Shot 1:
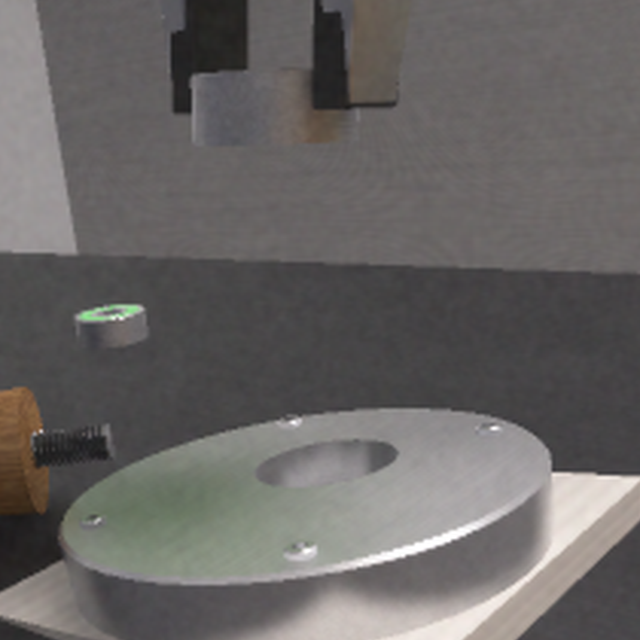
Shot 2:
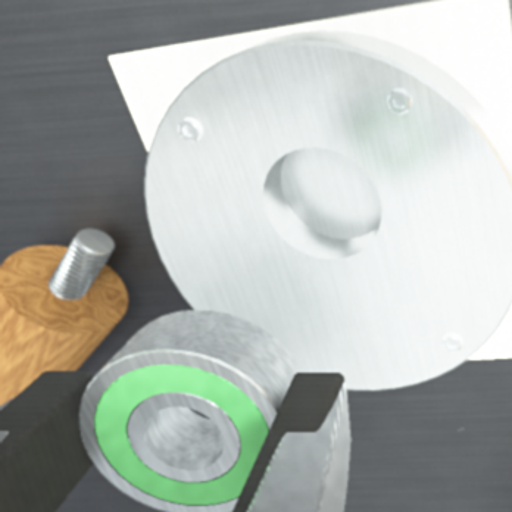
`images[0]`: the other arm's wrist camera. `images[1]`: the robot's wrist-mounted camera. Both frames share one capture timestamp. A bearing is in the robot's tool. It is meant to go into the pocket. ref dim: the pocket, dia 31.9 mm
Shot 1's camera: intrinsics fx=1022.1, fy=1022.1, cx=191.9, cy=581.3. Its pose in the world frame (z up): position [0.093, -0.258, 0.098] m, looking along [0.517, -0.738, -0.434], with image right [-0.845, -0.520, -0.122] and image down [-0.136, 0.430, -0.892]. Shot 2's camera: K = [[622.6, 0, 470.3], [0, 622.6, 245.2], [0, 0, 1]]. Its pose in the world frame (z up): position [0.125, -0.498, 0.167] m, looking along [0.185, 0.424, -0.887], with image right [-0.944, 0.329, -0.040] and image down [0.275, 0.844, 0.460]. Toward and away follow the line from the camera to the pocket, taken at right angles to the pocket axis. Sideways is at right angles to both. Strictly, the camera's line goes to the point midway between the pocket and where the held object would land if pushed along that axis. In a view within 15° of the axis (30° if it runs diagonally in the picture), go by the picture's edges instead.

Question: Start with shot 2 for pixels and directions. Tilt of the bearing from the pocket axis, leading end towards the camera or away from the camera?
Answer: away
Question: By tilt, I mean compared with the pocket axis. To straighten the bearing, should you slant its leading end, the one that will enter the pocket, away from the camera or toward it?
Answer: toward
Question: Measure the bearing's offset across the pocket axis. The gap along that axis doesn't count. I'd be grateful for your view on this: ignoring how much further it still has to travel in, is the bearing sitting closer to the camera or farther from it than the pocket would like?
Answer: farther
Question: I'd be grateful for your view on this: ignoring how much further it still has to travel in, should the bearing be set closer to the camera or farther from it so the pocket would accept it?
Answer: closer
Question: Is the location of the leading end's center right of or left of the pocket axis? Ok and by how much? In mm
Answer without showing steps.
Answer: right, 5.3 mm
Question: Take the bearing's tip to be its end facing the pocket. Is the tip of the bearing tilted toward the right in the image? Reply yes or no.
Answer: no
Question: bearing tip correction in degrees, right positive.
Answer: 2
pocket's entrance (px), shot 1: (325, 462)
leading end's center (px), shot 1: (274, 142)
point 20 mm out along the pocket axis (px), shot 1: (312, 373)
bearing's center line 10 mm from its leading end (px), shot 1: (275, 84)
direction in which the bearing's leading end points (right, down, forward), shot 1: [0.03, 0.91, 0.42]
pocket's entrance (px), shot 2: (322, 205)
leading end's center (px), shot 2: (214, 391)
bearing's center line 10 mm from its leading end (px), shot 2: (189, 430)
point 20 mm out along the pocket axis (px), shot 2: (293, 241)
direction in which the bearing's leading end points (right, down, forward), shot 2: [0.00, -0.38, 0.92]
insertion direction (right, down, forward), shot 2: [0.12, -0.47, 0.87]
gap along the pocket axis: 66.3 mm
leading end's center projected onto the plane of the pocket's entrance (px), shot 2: (335, 221)
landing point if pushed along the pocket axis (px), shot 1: (321, 470)
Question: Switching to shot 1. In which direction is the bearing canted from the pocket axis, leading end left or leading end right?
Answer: left
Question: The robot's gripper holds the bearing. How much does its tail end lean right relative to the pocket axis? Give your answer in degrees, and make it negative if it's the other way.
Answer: 9
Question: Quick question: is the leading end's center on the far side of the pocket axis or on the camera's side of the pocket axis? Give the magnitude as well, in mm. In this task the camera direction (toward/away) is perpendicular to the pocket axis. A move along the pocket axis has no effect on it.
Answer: camera's side, 5.4 mm
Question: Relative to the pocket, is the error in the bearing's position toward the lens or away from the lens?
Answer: Toward the lens
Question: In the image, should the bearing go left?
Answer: No
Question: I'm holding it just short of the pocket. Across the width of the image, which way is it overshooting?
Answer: To the left.
